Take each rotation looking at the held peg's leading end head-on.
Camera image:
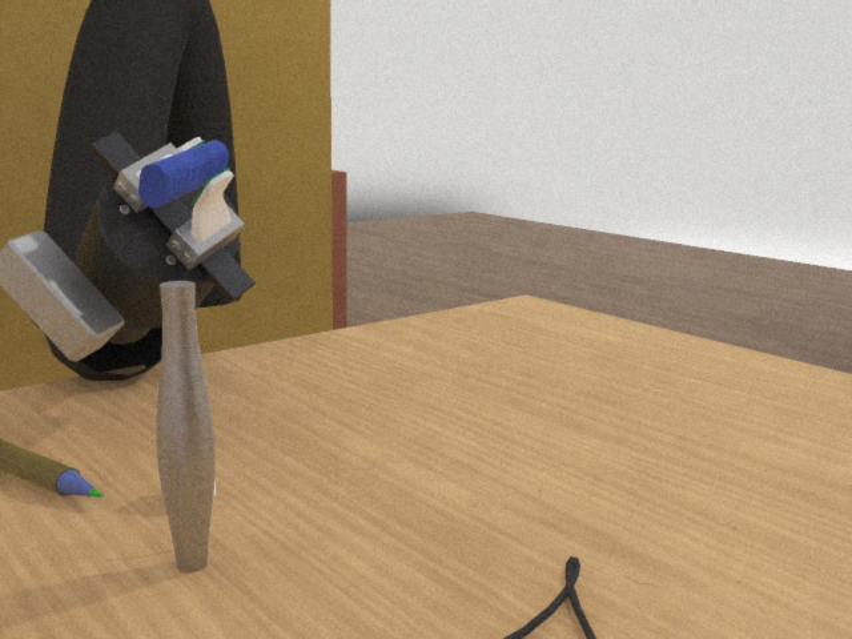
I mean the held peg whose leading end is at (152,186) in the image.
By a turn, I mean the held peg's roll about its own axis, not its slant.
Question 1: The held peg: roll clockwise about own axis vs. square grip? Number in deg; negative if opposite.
-30
